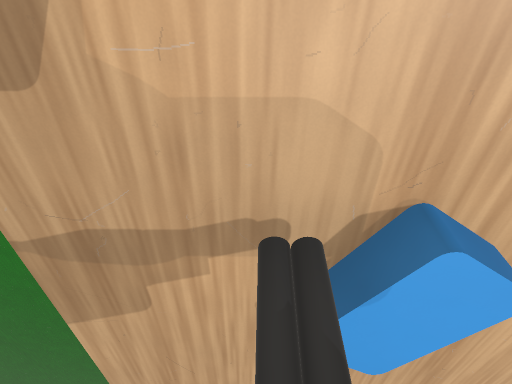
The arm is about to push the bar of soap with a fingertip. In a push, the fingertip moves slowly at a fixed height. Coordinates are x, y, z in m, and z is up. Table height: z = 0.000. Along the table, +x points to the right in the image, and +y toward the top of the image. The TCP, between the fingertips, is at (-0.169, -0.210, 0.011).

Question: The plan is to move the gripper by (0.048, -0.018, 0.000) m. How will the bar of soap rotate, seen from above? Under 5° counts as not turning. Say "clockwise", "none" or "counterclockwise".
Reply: clockwise
